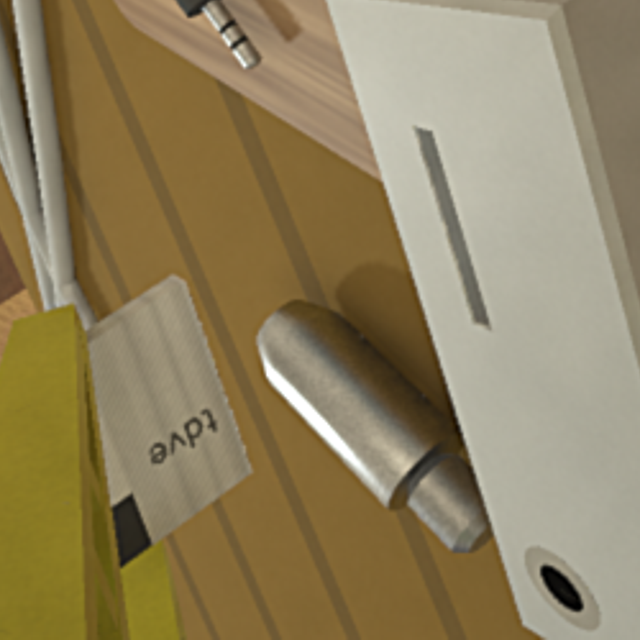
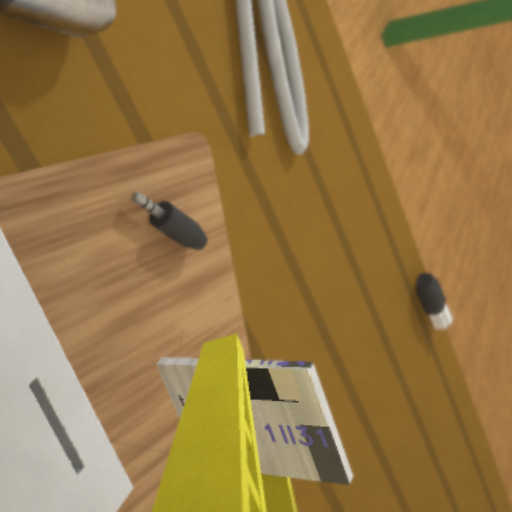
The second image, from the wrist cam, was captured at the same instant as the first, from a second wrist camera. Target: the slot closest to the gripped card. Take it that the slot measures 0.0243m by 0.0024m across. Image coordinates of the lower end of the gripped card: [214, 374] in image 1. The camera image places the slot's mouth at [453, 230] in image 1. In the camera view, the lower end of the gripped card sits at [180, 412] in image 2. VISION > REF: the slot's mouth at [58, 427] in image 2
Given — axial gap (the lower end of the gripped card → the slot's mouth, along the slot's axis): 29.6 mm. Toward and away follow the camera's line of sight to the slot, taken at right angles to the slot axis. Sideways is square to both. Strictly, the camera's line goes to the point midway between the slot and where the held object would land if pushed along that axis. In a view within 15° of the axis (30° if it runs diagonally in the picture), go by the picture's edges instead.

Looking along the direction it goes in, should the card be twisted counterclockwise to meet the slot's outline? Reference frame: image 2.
Yes.
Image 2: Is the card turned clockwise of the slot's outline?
Yes.
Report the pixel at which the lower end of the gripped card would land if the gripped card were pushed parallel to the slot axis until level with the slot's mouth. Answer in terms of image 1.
[422, 233]
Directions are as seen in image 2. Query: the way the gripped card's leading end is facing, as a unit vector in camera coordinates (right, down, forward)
[-0.82, 0.11, 0.56]
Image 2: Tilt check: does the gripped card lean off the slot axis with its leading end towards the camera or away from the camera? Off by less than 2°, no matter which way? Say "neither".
neither
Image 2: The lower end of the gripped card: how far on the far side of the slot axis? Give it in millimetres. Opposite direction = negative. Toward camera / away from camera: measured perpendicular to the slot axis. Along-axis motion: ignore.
2.3
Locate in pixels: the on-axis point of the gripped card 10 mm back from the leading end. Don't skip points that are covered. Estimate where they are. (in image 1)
[137, 427]
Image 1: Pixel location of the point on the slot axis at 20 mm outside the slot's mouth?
[312, 326]
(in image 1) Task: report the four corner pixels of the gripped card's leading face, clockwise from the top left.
[174, 273], [186, 279], [253, 471], [241, 462]
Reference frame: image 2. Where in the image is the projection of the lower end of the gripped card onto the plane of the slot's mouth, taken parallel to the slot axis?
[70, 402]
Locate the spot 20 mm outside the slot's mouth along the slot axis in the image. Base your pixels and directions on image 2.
[130, 436]
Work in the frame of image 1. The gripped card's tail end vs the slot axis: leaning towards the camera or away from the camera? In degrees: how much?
0°
